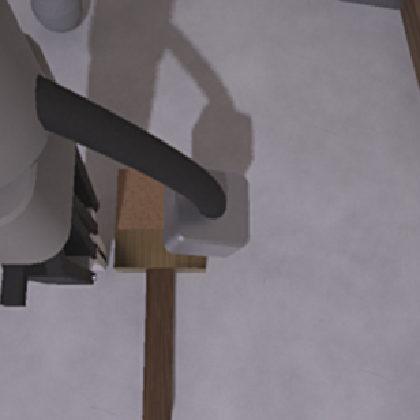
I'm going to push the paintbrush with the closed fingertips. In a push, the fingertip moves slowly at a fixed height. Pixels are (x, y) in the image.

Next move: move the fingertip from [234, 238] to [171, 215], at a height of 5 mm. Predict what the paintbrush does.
It slides, and turns counterclockwise by about 20° (seen from above).
